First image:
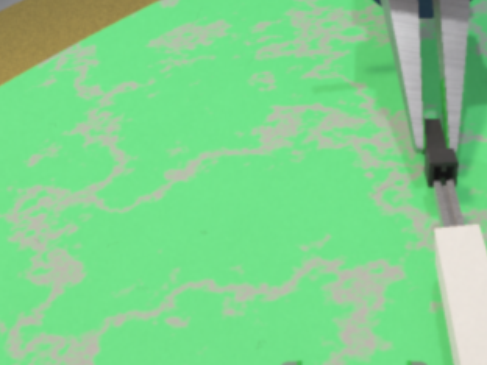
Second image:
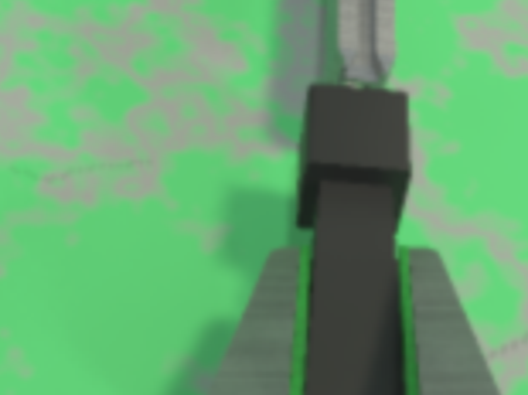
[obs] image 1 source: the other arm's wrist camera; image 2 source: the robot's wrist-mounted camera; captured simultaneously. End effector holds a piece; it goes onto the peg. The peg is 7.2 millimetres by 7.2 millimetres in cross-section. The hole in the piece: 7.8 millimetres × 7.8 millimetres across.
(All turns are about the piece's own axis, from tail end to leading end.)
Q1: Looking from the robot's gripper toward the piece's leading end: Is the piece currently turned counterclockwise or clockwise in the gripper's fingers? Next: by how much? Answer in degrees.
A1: clockwise, 8°
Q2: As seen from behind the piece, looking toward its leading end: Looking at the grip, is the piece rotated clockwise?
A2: yes
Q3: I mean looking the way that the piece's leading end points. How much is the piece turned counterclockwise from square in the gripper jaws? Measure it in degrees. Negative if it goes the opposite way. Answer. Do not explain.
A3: -8
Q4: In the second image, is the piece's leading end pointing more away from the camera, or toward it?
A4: away
